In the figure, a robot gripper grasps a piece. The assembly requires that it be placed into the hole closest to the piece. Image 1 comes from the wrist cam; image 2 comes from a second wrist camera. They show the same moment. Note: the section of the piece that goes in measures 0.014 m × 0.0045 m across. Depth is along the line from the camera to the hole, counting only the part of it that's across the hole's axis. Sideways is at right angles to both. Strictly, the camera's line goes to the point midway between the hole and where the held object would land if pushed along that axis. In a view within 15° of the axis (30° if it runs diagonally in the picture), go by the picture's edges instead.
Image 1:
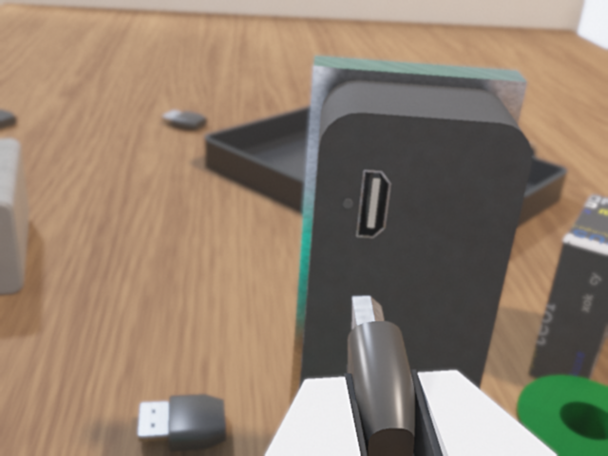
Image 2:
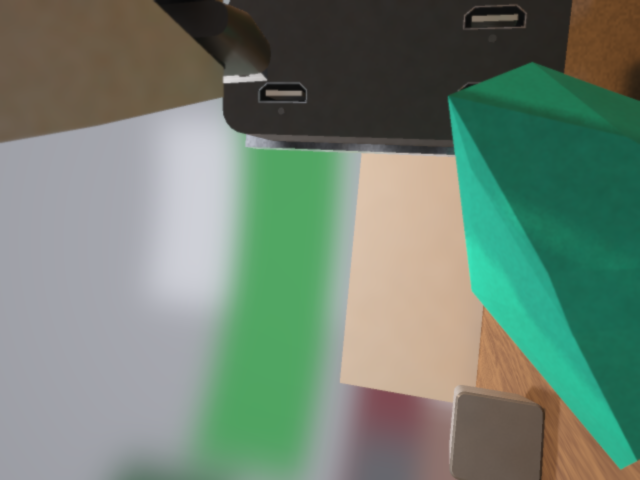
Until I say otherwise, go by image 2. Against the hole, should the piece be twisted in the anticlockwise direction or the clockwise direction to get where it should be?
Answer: clockwise

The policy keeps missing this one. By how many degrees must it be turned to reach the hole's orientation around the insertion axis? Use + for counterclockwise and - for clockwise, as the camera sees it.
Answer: -5°

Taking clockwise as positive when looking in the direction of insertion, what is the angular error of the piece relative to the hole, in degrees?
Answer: -5°

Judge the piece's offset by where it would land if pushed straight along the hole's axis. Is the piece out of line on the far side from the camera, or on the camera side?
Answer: On the camera side, 5 mm.

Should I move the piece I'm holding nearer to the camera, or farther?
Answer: I should move it farther.

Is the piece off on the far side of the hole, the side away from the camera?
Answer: No

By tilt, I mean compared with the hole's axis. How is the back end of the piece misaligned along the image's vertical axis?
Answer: Tilted up

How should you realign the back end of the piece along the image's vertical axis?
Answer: Tilt it down

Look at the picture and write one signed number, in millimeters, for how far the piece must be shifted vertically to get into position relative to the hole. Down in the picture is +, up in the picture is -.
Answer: -1 mm

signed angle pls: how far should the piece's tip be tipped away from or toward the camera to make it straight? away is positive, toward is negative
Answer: -4°

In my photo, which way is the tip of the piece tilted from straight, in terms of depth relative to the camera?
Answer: Away from the camera
